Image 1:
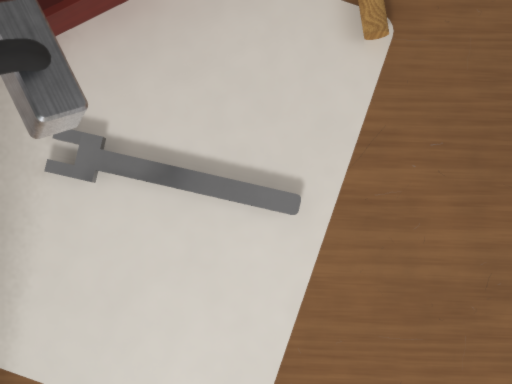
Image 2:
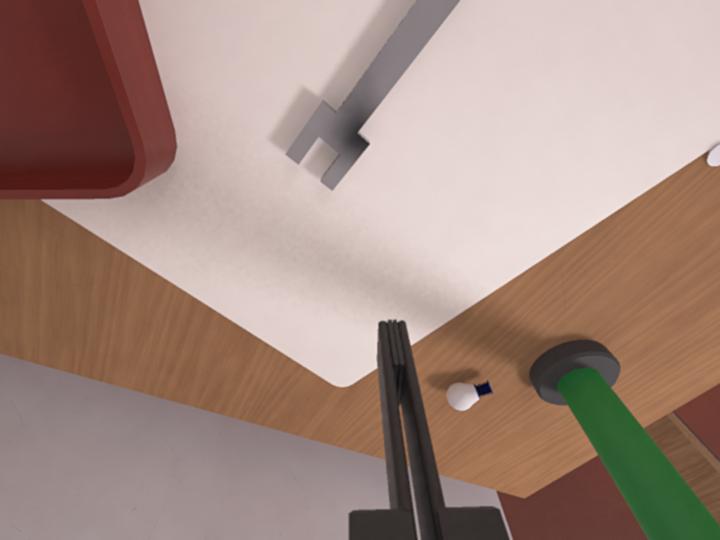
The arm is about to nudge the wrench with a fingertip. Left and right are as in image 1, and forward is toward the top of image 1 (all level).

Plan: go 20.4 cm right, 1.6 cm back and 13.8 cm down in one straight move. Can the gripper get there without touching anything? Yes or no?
Yes
